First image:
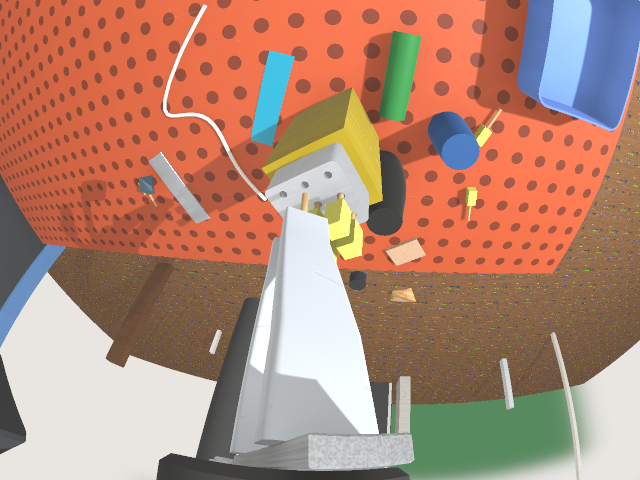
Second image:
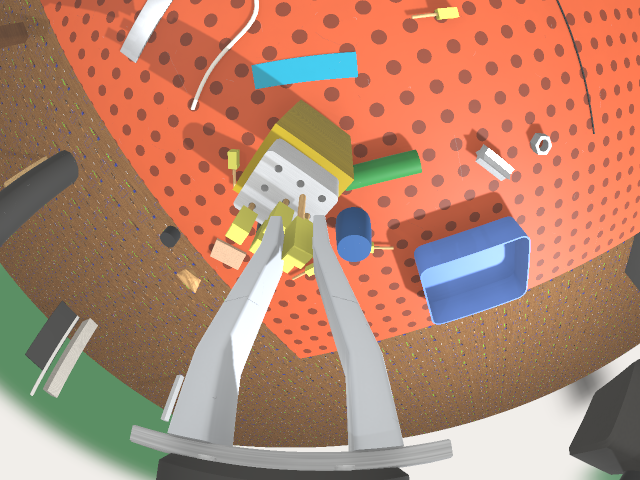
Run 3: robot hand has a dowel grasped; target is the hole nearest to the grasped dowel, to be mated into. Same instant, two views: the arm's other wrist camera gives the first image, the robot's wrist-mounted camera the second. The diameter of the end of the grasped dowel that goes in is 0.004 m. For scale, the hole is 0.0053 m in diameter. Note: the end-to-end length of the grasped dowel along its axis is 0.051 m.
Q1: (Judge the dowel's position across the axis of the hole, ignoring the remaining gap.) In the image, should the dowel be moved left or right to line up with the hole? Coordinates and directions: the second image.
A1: Left
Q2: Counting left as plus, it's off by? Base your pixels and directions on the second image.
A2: -3.6 mm
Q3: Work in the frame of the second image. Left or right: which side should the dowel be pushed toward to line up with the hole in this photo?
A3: left
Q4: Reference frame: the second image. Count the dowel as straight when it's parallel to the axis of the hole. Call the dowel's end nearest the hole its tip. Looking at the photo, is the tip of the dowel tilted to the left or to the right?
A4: To the left.
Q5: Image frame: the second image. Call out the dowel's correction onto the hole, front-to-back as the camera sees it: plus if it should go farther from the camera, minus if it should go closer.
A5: -1.1 mm
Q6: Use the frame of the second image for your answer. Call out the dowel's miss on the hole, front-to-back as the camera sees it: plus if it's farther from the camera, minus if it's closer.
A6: +1.1 mm
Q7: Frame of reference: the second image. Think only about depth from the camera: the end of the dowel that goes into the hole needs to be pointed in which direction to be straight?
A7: Away from the camera
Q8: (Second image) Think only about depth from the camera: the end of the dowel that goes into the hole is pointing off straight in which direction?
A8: Toward the camera
